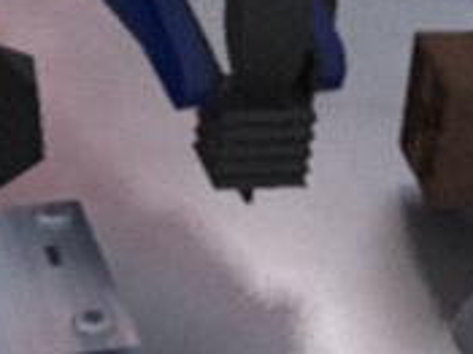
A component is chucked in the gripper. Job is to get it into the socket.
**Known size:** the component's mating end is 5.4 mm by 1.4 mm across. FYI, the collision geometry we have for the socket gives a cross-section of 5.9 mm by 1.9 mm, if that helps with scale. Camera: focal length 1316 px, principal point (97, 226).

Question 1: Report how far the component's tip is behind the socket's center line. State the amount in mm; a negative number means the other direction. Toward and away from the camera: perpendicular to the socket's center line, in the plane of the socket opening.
19

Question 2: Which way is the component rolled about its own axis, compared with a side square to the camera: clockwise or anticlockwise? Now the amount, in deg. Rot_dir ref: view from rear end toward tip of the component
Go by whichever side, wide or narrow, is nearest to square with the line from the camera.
Can't tell exactly from this view: probably between 10° clockwise and 23° anticlockwise. I'd look again from closer, or from another side.

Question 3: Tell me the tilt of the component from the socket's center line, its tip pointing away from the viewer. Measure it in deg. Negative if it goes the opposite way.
-1

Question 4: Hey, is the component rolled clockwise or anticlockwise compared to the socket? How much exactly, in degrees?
Unclear from this view: probably between 12° clockwise and 21° anticlockwise. A closer look or another angle would help.

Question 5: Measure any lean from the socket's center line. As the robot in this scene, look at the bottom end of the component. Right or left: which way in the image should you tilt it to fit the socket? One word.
right

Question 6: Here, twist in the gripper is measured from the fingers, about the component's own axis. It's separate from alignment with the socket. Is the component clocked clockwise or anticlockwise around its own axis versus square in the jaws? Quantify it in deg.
Can't tell exactly from this view: somewhere between 16° clockwise and 17° anticlockwise. A closer look or another angle would help.

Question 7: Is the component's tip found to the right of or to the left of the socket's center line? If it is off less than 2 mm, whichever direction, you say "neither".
right
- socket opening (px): (53, 255)
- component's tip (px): (244, 196)
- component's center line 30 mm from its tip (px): (266, 24)
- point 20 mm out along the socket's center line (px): (51, 139)
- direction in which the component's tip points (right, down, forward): [-0.05, 0.86, 0.51]

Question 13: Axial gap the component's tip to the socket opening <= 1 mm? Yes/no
yes
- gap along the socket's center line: 1 mm
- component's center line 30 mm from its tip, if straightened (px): (256, 25)
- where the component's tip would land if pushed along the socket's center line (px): (244, 199)
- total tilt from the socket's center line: 3°
